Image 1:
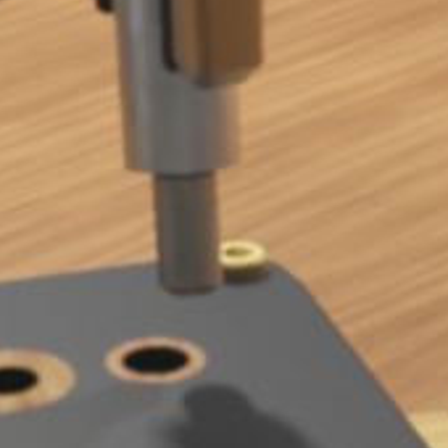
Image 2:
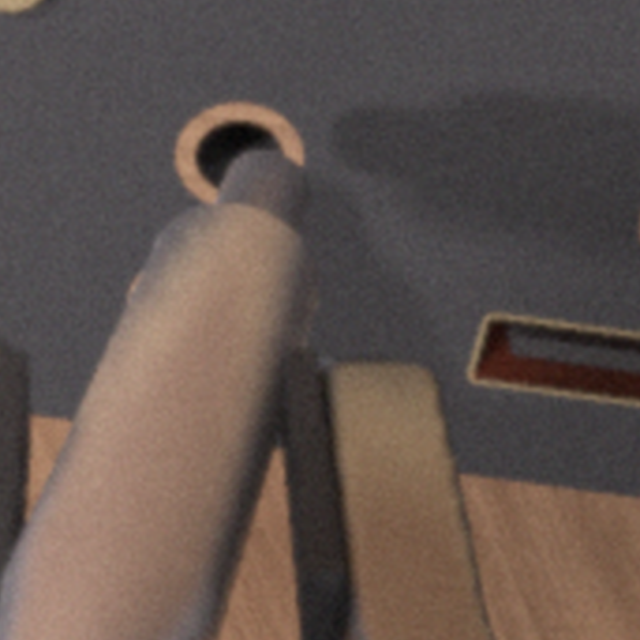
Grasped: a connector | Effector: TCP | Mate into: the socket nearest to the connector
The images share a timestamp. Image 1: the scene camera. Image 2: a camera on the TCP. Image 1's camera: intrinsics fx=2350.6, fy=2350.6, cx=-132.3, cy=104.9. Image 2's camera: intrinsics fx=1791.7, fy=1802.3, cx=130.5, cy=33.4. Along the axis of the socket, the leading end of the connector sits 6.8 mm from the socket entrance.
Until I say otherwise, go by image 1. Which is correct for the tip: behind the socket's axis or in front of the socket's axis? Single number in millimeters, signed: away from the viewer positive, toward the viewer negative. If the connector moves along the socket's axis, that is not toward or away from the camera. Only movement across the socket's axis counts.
-0.8
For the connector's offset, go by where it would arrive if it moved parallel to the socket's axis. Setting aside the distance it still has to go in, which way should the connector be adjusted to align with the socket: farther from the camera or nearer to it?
Farther
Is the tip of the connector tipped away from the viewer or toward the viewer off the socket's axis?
Toward
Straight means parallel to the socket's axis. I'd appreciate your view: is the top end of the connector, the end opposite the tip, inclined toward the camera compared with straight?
No
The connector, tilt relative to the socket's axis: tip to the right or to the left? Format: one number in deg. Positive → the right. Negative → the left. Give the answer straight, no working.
+1
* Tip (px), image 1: (191,291)
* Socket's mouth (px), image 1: (155,360)
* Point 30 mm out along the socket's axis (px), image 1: (139,32)
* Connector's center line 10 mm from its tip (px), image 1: (183,175)
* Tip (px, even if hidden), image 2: (270,181)
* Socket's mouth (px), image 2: (239,157)
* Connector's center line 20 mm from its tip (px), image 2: (199,370)
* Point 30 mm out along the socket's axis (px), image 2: (237,476)
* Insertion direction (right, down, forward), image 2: [0.06, -0.50, 0.86]
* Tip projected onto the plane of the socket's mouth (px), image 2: (269,122)
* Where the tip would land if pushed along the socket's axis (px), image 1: (194,363)
